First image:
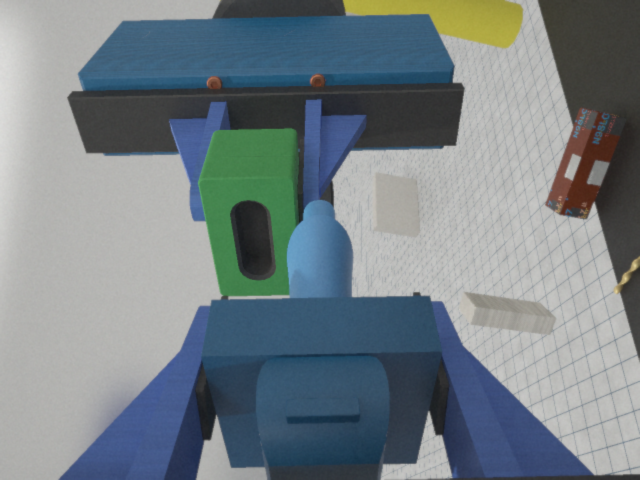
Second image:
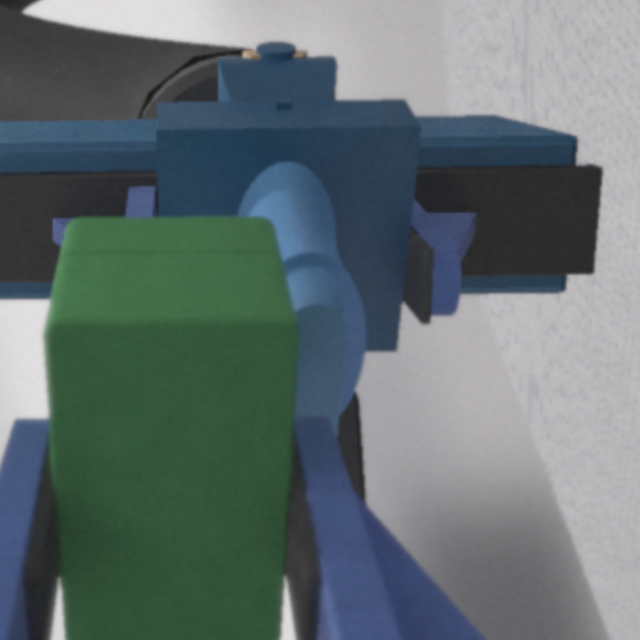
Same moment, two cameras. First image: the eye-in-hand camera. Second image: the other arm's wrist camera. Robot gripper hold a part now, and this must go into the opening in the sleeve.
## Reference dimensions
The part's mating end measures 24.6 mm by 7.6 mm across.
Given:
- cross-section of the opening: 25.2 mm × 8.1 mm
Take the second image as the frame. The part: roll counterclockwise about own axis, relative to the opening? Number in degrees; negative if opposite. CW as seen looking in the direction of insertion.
-1
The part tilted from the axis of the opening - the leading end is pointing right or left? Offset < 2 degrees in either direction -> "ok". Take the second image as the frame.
ok
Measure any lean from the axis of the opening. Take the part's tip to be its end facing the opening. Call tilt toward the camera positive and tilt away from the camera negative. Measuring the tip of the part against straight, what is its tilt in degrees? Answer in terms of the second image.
-3°
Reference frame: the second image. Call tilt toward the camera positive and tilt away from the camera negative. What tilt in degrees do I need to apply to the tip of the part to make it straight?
+3°
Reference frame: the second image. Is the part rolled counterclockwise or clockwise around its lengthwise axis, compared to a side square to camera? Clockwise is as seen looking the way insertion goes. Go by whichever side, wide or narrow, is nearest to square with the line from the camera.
Counterclockwise
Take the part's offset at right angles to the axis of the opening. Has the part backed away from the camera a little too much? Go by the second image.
Yes
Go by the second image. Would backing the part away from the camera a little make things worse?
Yes
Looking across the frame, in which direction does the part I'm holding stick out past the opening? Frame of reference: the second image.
To the right.
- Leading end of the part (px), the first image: [319, 236]
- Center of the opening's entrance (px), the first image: [253, 242]
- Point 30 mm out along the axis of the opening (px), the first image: [241, 331]
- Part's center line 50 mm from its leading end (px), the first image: [323, 420]
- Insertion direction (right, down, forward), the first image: [-0.01, -0.63, 0.77]
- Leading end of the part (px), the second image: [311, 386]
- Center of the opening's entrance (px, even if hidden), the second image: [171, 372]
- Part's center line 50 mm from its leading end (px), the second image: [277, 212]
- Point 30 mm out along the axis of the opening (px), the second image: [170, 264]
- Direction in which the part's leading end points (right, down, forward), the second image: [0.00, 0.49, -0.87]
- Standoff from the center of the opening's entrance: 2.7 mm
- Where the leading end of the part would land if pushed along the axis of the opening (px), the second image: [314, 398]
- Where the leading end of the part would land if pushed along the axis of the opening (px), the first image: [319, 229]
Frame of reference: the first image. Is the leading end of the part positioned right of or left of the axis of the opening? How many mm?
Right, 16.6 mm
